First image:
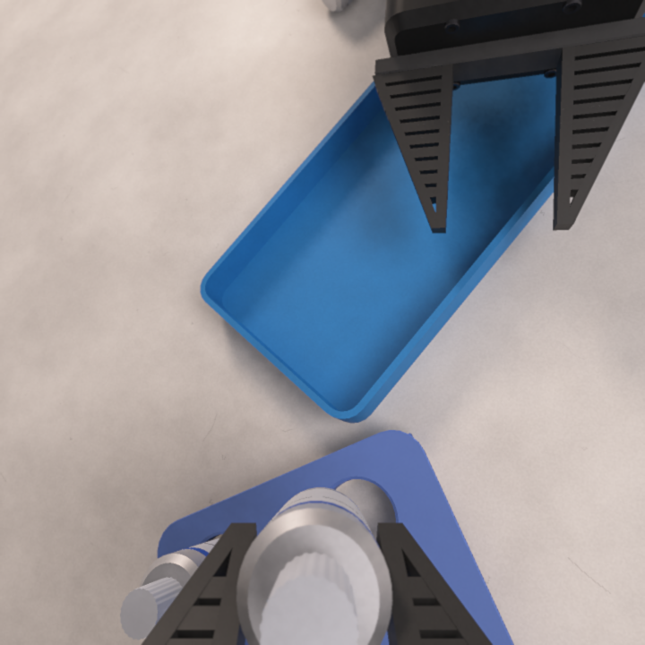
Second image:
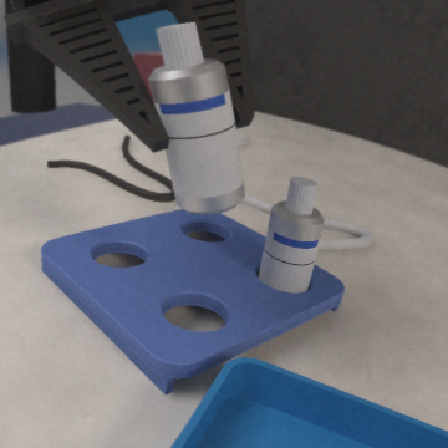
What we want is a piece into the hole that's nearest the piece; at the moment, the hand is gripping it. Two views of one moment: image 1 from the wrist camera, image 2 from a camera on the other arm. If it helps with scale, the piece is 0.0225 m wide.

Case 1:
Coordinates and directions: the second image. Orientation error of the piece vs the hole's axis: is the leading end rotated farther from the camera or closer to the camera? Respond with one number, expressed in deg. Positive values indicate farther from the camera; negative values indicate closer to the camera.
5
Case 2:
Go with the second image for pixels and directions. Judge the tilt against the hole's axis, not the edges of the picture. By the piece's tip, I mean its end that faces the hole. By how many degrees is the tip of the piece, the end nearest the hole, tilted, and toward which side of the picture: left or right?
14° to the right
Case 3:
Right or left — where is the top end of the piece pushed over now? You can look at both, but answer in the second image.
It is pushed over to the left.
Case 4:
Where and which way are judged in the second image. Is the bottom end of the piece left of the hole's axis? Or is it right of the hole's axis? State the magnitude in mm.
0 mm
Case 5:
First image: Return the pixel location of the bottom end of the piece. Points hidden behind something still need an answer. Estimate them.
[320, 536]
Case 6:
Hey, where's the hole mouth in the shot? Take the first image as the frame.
[357, 519]
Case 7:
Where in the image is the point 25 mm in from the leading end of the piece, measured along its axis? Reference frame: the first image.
[317, 562]
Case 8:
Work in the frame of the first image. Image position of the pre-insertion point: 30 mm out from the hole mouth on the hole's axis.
[334, 532]
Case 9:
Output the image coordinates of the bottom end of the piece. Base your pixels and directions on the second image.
[211, 202]
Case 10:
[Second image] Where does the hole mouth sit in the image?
[196, 309]
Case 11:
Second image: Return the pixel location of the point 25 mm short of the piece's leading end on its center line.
[198, 128]
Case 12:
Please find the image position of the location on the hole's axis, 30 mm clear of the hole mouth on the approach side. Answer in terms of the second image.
[206, 235]
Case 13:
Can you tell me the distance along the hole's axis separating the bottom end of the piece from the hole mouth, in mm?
42
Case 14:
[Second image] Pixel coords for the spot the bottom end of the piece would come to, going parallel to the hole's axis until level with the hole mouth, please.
[197, 310]
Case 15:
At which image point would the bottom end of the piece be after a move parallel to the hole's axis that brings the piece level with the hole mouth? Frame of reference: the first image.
[356, 517]
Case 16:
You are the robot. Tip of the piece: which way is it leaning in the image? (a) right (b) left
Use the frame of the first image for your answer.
b
